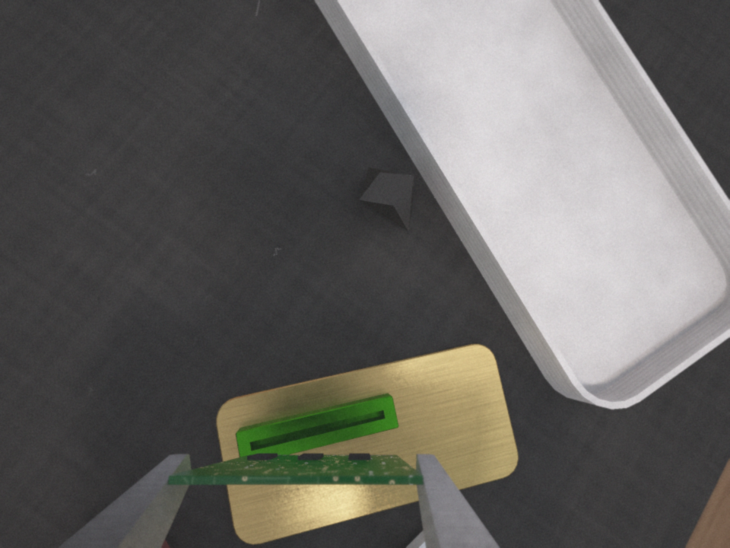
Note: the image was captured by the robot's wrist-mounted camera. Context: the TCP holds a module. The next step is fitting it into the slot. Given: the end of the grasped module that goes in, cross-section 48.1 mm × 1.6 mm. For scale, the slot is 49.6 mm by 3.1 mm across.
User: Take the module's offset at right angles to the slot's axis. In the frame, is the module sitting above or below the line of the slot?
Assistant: Below
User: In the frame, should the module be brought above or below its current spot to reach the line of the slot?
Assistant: Above
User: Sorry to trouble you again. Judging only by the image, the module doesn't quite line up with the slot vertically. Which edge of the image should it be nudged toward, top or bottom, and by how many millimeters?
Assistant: Top, 4.9 mm
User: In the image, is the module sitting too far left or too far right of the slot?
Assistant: Right
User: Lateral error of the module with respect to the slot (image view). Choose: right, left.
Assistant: Right
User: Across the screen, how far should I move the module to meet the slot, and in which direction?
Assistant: 1.1 mm to the left
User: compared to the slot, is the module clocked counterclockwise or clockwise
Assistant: clockwise
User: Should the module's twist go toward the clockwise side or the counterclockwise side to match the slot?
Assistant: counterclockwise
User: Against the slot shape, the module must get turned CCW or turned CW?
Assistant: CCW
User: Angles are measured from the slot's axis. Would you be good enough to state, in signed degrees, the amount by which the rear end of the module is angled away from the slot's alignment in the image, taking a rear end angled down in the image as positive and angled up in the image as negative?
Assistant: -12°
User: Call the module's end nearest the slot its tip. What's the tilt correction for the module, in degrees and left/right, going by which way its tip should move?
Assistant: 6° left
